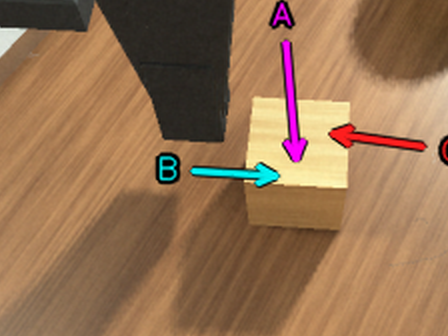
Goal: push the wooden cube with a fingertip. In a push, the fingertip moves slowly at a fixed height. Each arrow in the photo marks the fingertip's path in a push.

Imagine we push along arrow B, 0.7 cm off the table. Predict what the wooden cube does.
It slides along with almost no turn.
